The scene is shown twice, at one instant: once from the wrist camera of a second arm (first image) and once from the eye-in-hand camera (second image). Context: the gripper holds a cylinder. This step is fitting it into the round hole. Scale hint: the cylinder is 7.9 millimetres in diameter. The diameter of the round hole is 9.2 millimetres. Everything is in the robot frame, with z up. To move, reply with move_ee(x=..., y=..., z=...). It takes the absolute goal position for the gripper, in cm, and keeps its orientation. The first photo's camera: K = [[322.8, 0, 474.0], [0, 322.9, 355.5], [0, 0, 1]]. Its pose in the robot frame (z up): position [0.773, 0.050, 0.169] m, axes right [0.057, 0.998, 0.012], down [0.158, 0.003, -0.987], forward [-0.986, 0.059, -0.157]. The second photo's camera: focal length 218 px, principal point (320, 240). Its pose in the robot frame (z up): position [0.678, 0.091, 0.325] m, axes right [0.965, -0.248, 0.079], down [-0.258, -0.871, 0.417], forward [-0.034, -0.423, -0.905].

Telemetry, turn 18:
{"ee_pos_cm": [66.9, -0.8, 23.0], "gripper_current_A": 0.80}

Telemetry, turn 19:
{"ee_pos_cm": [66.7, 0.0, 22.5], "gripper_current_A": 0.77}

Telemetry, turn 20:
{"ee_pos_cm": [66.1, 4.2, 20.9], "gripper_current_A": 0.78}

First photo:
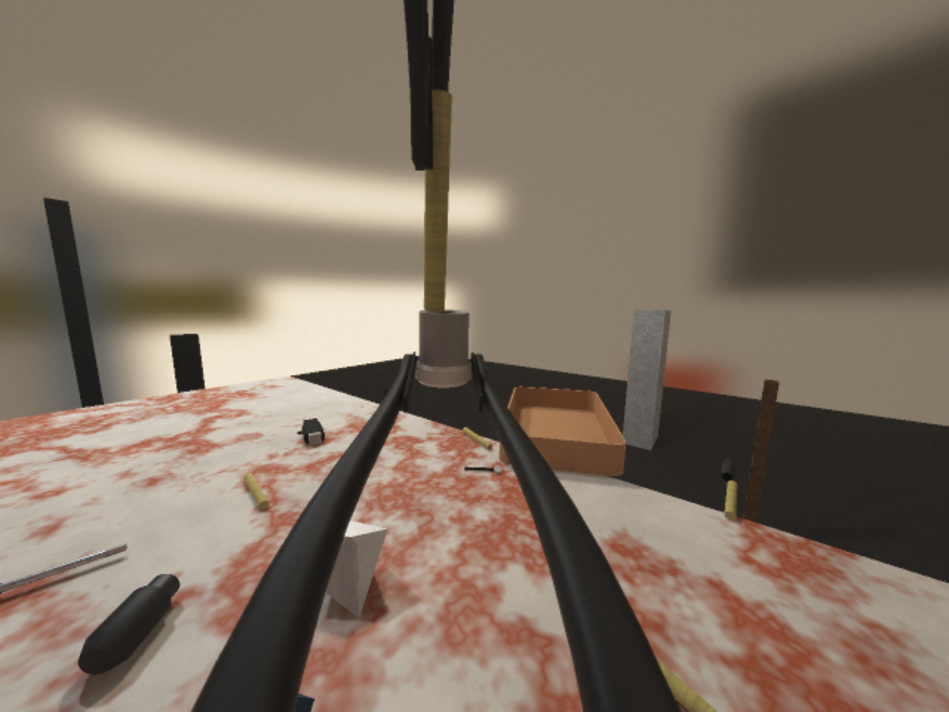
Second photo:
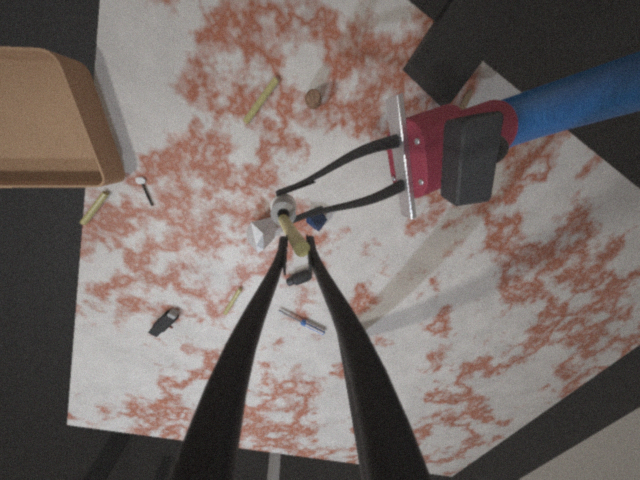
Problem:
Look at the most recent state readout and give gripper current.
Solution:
0.78 A

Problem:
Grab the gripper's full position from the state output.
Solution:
[66.1, 4.2, 20.9]
